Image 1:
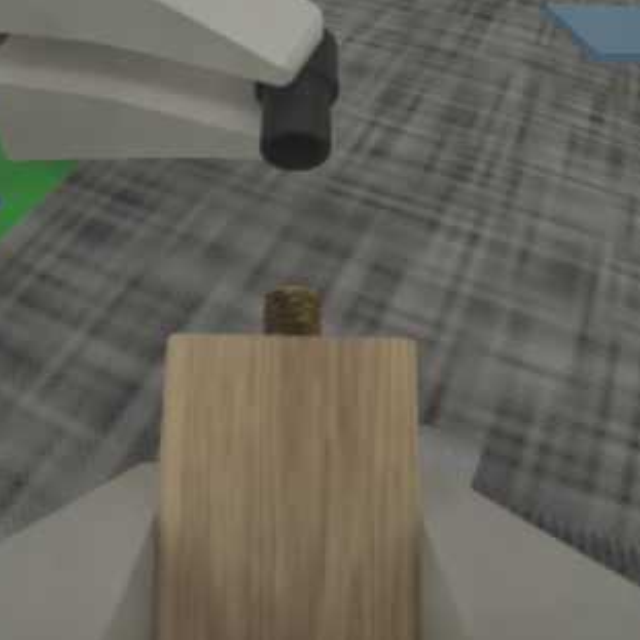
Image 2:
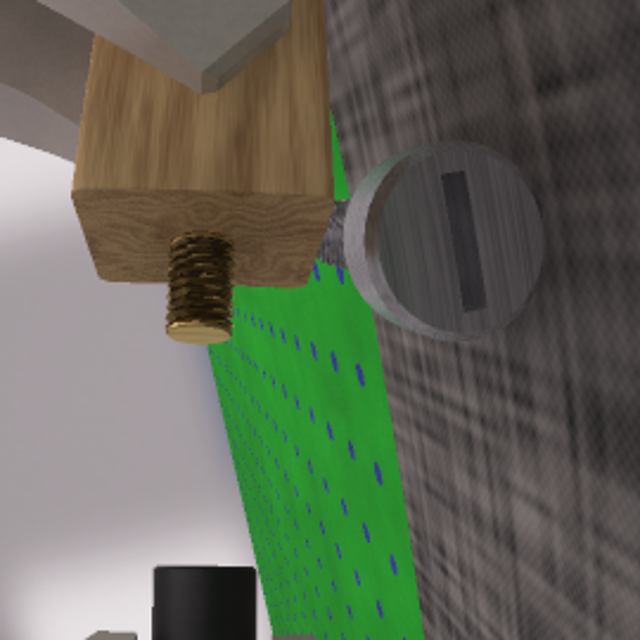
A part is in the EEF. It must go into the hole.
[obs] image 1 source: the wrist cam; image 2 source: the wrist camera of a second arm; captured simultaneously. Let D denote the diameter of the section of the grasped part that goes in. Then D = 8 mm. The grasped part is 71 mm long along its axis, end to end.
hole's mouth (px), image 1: [295, 151]
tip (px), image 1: [292, 297]
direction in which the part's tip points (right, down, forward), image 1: [0.01, -0.87, 0.49]
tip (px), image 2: [198, 335]
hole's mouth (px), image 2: [205, 566]
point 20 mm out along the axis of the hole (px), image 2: [208, 386]
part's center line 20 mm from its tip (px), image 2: [205, 180]
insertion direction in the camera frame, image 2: [-0.01, 0.98, -0.22]
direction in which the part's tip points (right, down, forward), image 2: [-0.02, 0.98, -0.21]
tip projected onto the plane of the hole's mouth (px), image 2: [193, 566]
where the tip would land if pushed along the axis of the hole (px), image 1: [295, 146]
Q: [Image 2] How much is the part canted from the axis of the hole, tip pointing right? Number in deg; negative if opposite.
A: -1
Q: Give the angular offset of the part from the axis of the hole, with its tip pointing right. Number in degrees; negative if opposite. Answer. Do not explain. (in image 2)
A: -1
